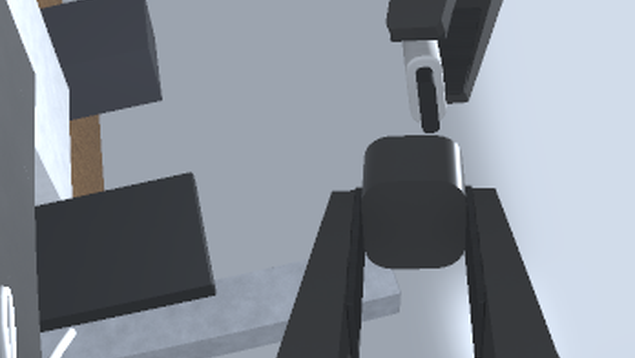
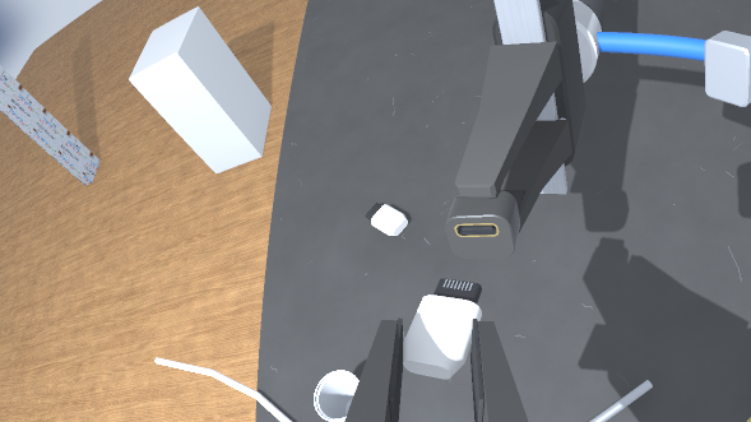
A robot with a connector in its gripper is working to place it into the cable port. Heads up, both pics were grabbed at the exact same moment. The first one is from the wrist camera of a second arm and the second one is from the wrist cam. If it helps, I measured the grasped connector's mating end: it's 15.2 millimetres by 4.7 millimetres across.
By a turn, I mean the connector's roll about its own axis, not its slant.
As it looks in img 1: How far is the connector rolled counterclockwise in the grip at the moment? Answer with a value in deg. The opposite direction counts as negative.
-11

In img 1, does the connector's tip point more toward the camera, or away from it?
toward

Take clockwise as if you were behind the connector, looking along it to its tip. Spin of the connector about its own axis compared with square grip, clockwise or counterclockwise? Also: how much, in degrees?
11° counterclockwise

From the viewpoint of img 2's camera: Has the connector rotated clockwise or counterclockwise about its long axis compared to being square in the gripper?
counterclockwise

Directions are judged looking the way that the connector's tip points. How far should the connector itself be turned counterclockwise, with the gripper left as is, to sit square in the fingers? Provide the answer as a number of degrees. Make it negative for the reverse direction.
-11
